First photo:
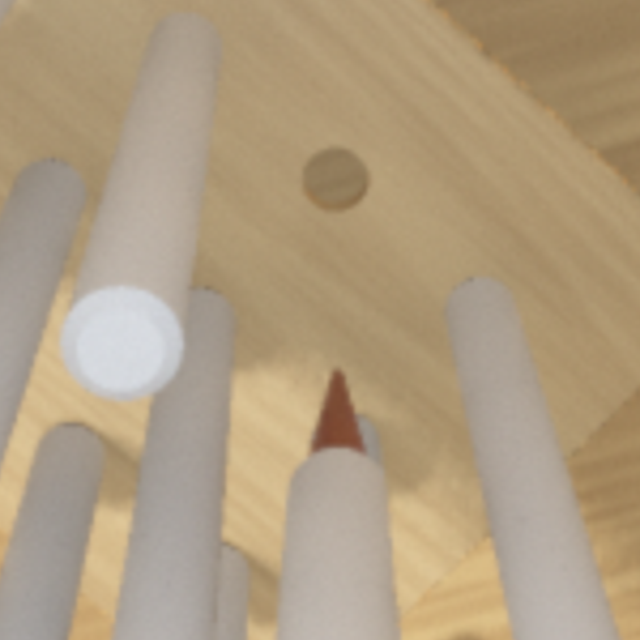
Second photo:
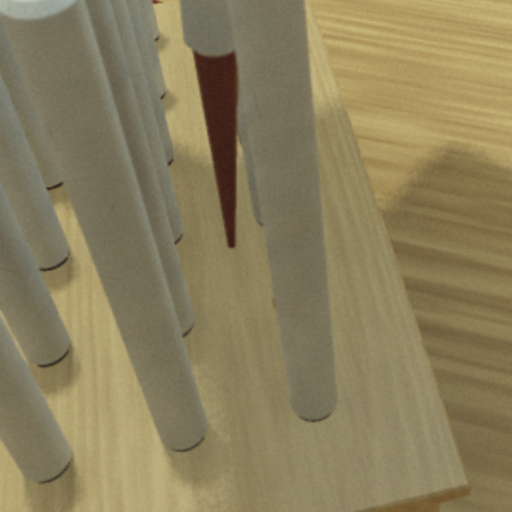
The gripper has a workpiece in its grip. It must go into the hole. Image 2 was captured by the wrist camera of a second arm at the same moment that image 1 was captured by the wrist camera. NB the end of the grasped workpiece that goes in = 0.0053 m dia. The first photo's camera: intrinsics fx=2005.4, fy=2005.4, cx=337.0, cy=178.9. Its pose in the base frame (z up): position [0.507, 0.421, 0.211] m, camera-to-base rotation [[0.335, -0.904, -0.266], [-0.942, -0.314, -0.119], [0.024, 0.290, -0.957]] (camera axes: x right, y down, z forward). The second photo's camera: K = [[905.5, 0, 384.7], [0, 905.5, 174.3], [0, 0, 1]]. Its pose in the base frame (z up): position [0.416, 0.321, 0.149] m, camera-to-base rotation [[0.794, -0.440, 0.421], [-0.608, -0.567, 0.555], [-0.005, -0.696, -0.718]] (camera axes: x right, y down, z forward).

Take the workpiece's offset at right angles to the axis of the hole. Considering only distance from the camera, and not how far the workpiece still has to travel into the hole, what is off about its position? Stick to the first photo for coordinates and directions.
It is too far from the camera
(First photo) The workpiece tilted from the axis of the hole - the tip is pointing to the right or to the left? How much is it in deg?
Right, 0.9°
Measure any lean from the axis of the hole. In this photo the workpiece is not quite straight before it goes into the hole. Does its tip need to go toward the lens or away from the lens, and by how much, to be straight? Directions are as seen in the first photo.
Toward the lens, 7.6°
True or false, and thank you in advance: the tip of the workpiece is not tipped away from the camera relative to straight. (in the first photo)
False
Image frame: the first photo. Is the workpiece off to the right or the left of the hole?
It's off to the left.
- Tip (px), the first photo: (337, 374)
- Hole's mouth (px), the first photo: (335, 179)
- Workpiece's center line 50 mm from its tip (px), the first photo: (337, 591)
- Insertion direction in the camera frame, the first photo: [-0.02, -0.29, 0.96]
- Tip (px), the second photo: (231, 245)
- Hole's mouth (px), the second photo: (292, 300)
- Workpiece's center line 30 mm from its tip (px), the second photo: (215, 54)
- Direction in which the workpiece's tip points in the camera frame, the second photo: [-0.05, 0.78, 0.63]
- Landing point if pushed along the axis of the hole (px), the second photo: (251, 343)
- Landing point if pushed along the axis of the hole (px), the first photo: (331, 279)
